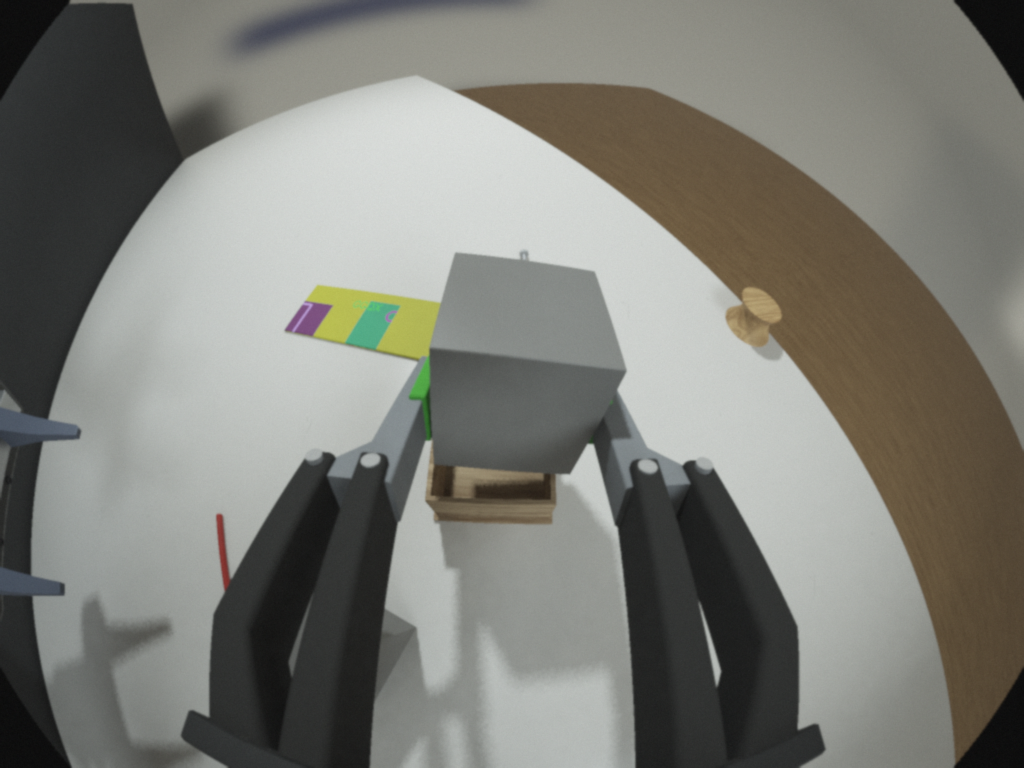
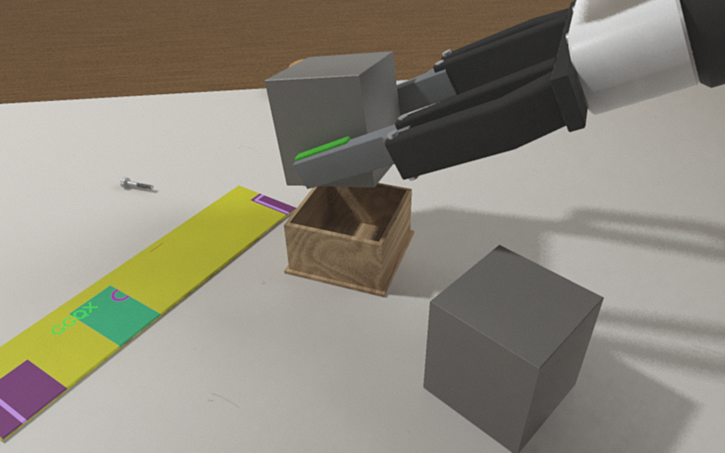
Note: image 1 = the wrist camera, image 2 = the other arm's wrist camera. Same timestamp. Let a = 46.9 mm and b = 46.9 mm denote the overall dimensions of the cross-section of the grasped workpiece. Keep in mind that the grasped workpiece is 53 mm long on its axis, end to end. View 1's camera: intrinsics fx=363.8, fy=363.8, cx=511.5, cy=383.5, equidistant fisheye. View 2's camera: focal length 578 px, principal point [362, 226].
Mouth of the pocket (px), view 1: [492, 443]
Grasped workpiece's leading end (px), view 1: [504, 416]
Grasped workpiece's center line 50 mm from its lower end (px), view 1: [527, 307]
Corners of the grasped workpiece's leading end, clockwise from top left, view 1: [449, 365], [559, 377], [569, 475], [433, 464]
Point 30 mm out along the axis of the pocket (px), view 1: [489, 409]
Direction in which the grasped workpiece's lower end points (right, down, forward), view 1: [-0.15, 0.67, 0.73]
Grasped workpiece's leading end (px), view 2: [347, 168]
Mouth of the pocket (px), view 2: [350, 205]
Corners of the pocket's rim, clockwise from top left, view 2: [326, 174], [407, 189], [379, 241], [289, 222]
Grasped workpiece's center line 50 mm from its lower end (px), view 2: [332, 70]
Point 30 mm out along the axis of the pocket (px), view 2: [348, 156]
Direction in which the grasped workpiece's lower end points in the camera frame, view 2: [0.14, 0.88, 0.45]
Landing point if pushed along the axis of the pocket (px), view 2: [348, 199]
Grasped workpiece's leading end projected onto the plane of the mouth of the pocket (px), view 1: [504, 437]
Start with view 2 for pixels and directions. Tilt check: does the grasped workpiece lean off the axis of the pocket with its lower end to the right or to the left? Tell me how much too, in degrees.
Right, 7°
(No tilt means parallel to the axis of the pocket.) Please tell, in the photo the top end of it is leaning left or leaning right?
left
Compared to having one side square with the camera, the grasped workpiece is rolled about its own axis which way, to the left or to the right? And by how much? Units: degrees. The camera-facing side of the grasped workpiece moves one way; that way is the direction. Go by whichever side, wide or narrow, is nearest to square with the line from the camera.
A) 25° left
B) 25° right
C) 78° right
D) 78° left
A
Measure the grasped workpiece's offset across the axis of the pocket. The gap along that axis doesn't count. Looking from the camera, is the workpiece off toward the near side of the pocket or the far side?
Far side
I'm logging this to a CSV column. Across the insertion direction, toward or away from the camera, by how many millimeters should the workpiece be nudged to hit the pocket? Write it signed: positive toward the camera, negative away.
5.6
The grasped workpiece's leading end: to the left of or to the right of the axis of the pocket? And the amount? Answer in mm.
Left, 0.9 mm
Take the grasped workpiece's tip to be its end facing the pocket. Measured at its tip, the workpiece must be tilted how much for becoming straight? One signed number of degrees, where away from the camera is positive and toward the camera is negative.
+11°
